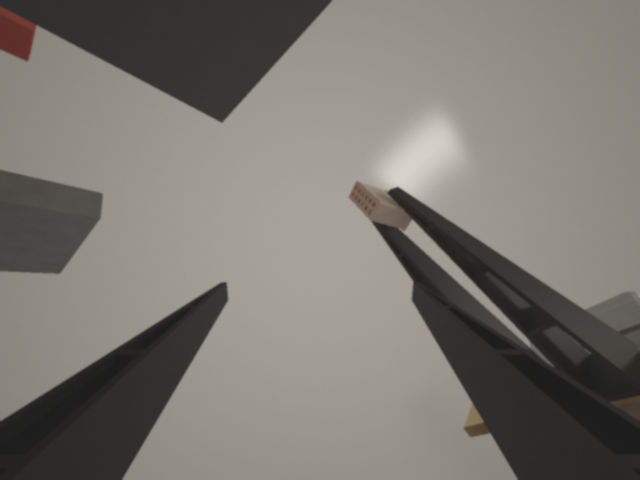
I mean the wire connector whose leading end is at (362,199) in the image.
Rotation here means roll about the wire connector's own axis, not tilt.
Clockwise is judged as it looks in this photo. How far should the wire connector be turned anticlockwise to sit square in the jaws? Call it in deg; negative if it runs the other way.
-17
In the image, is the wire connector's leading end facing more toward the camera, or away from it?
toward
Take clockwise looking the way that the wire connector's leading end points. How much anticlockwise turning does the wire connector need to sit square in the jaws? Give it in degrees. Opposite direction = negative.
17
